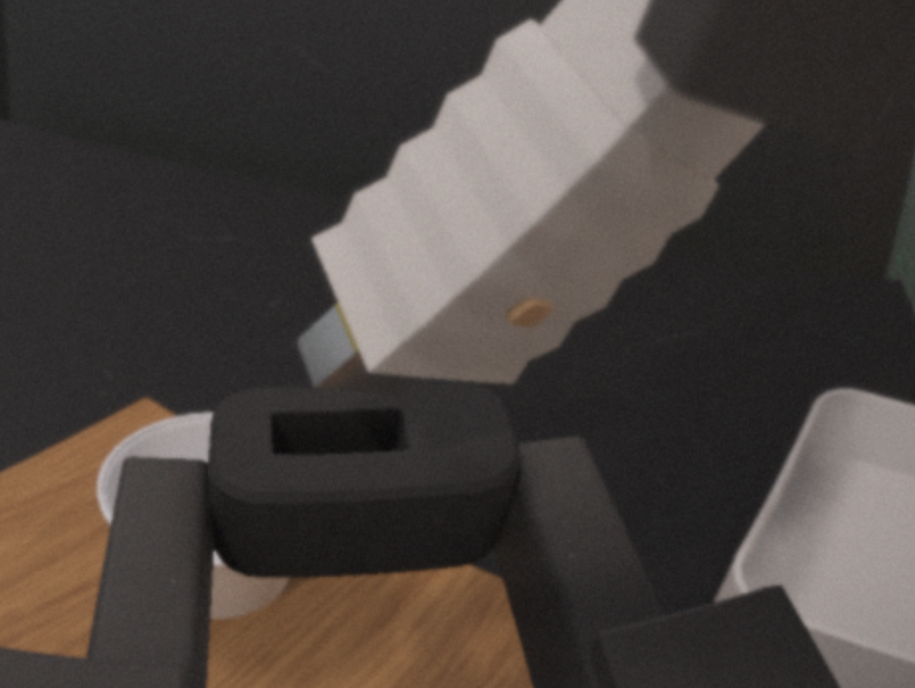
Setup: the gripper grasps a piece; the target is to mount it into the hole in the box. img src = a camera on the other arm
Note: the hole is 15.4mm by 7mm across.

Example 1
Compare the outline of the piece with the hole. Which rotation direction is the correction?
Clockwise
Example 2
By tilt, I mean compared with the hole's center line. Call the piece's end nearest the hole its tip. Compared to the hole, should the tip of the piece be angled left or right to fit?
Right.
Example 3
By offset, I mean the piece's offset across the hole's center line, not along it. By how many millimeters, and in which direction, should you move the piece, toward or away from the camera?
3.4 mm away from the camera
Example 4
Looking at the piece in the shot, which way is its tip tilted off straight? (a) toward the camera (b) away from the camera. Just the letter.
b
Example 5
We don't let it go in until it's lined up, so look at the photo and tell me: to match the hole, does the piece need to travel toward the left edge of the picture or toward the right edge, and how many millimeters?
Toward the left edge, 1.1 mm
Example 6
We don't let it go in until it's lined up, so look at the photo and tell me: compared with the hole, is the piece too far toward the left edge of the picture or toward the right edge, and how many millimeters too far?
Toward the right edge, 1.1 mm
